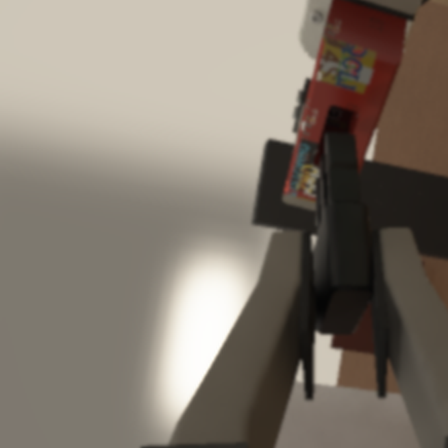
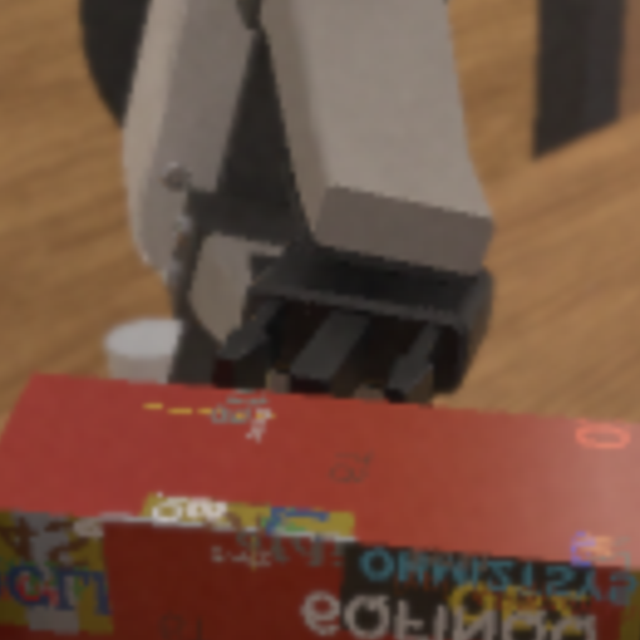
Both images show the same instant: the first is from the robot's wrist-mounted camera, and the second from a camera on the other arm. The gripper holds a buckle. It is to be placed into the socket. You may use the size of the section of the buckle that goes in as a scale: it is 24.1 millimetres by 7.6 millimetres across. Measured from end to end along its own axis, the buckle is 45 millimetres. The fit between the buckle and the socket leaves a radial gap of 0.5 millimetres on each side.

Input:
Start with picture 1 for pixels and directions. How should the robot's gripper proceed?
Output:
Swing the buckle's rear end 13° left and 7° to the near side, pivoting on its tip. Roll it 3° clockwise, as seen from its rear end. Move the buckle 0.08 cm left and 0.59 cm to the far side. Then push it straight in.
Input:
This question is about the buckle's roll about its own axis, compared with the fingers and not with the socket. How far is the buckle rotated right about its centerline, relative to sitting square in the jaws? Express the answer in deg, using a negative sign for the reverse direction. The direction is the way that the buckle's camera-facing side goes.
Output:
10
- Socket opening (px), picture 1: (335, 140)
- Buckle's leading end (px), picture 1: (334, 159)
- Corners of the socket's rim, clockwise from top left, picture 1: (329, 103), (360, 112), (339, 173), (312, 166)
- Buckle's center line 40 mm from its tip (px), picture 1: (342, 295)
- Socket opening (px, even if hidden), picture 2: (345, 477)
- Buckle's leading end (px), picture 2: (306, 405)
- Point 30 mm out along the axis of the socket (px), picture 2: (379, 324)
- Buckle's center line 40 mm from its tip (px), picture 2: (381, 297)
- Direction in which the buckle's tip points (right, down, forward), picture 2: [-0.24, 0.43, -0.87]
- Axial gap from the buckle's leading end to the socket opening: 1.29 cm
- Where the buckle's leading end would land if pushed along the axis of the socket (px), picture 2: (287, 476)
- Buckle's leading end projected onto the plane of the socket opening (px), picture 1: (341, 126)
